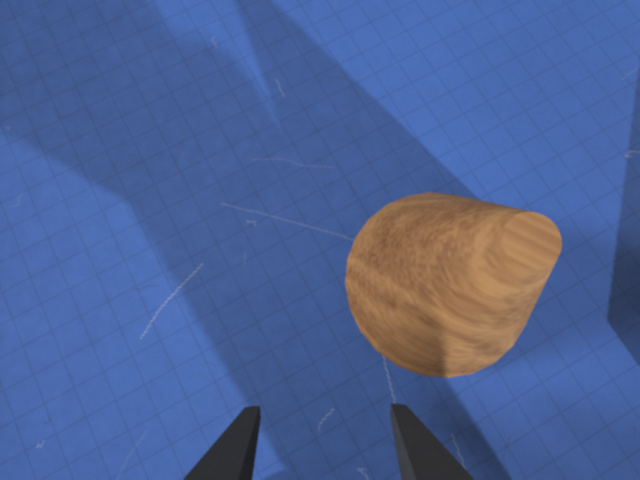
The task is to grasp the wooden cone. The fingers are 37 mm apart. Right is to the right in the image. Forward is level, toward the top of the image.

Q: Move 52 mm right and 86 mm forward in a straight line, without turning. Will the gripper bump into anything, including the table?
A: Yes
